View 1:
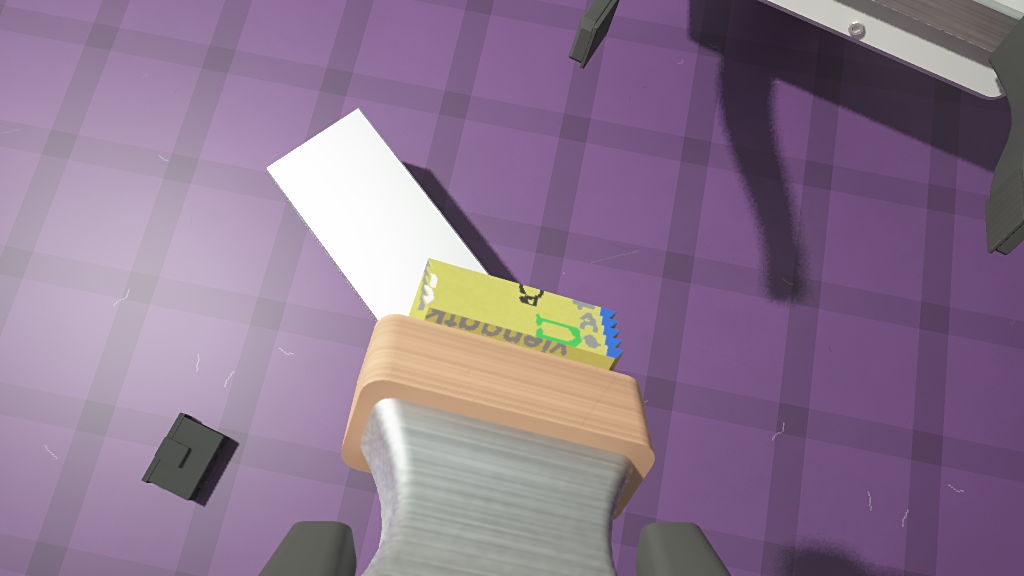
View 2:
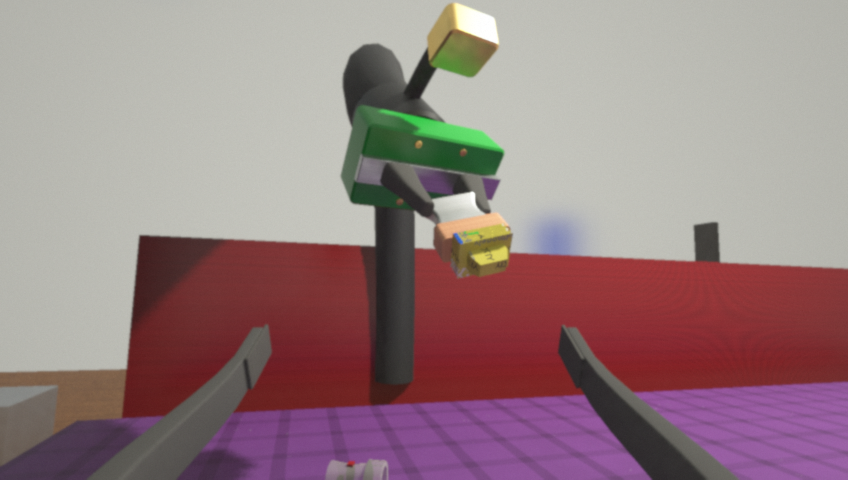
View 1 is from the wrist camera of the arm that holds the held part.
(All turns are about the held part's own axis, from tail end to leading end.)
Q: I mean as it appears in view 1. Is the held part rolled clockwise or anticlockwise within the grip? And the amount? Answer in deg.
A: clockwise, 18.5°

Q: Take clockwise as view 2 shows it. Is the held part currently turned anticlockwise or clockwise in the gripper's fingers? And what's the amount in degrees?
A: anticlockwise, 18.5°

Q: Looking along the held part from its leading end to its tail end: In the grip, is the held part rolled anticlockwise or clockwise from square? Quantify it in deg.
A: anticlockwise, 18.5°

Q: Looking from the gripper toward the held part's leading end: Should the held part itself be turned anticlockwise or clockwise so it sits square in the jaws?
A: anticlockwise
